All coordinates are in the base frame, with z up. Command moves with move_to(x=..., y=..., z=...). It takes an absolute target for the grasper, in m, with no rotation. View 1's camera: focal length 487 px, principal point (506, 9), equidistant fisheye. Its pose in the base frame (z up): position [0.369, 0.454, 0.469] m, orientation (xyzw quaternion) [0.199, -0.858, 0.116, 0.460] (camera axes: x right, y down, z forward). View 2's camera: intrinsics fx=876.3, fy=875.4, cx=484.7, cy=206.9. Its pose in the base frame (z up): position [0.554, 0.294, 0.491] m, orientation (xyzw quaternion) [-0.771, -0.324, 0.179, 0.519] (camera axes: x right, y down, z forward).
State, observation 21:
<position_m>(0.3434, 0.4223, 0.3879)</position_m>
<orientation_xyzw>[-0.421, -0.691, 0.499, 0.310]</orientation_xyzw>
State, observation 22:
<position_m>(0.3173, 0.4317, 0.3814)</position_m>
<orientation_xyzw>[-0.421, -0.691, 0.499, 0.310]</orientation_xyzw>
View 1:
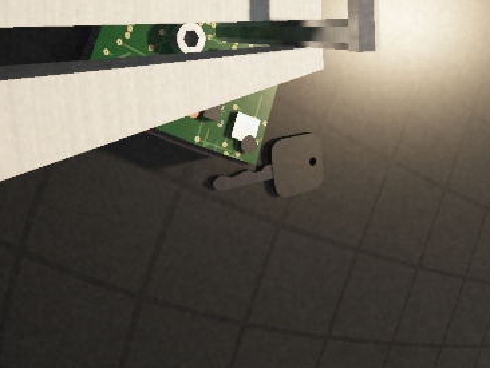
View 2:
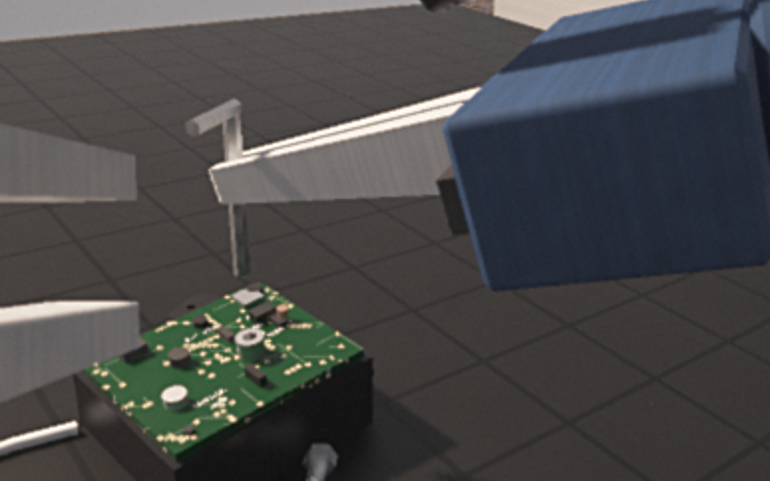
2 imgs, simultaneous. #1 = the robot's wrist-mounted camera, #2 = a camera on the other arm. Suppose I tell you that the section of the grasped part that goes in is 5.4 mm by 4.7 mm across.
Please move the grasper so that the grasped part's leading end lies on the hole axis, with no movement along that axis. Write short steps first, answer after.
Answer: Now at (0.3173, 0.4317, 0.3814)
Move by (-0.0013, 0.0000, 0.0000)
x: 0.3173 - 0.0013 = 0.3160
y: 0.4317 + 0.0000 = 0.4317
z: 0.3814 + 0.0000 = 0.3814
=> move_to(x=0.3160, y=0.4317, z=0.3814)
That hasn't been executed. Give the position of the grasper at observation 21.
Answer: (0.3434, 0.4223, 0.3879)
